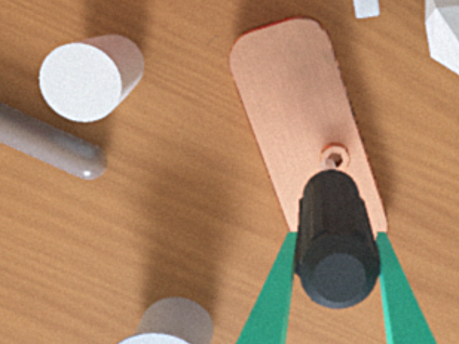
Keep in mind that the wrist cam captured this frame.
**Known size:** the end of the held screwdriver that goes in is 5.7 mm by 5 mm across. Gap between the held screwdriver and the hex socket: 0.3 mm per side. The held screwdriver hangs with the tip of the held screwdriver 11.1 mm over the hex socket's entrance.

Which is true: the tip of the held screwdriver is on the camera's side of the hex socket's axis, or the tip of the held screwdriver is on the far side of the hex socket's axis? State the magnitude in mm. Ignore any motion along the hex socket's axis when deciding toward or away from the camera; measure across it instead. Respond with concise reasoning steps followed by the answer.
Tip at (327, 165), hex socket at (335, 160)
Gap along the axis ≈ 11.1 mm
Pushed straight in, it lands at (327, 155)
Its miss has a component of 5.0 px towards the camera
Scale that way ≈ 2.55 px/mm
Offset = 5.0 / 2.55 = 2.0 mm
So: camera's side, 2.0 mm
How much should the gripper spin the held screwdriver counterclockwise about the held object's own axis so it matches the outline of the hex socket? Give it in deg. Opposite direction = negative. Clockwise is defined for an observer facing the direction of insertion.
-3
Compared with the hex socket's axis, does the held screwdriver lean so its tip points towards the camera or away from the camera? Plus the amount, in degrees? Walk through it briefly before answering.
If it were straight, the held screwdriver would be seen about 20° from end-on
It's seen about 15° from end-on
Its rear end leans 20 - 15 = 5° towards the camera, so its tip points away from the camera
So: away, 5°
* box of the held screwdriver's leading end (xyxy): [320, 158, 335, 172]
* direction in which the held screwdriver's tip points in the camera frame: [-0.07, -0.17, 0.98]
